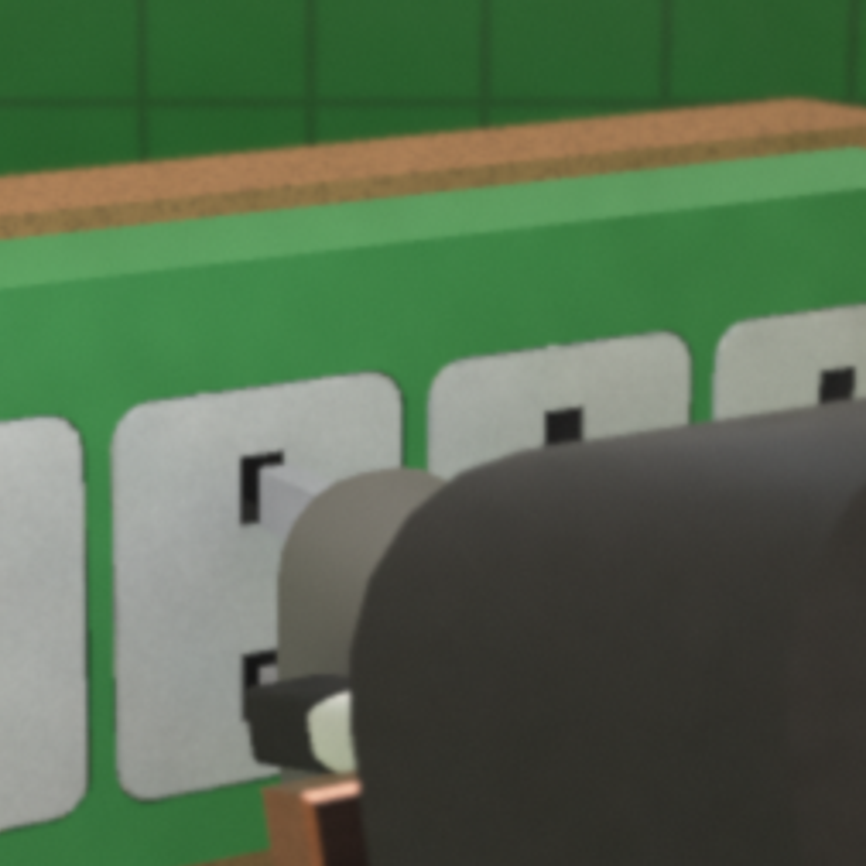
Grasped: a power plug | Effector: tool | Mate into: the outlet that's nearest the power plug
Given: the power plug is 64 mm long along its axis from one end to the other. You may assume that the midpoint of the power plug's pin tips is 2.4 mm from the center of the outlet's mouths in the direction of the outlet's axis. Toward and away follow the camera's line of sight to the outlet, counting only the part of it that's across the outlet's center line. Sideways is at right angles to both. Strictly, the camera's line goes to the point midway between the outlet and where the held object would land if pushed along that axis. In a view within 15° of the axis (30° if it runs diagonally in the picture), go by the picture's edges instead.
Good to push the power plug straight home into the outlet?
Yes. It's lined up and straight, so slide it straight in.
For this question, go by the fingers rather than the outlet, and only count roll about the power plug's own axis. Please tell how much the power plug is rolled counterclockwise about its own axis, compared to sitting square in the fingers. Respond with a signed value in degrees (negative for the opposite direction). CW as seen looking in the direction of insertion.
0.0
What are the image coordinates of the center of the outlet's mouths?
(262, 586)
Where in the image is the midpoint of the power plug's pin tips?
(274, 593)
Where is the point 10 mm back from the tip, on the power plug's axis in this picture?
(324, 621)
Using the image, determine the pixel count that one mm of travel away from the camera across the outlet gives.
7.8
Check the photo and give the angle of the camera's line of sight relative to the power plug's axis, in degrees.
35.3 degrees
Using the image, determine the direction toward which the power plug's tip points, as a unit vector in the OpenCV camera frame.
[-0.37, -0.17, 0.91]
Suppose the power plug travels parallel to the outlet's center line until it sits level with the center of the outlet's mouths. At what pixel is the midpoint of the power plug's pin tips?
(262, 586)
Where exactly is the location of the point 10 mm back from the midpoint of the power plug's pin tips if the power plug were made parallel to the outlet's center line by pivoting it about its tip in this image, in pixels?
(324, 621)
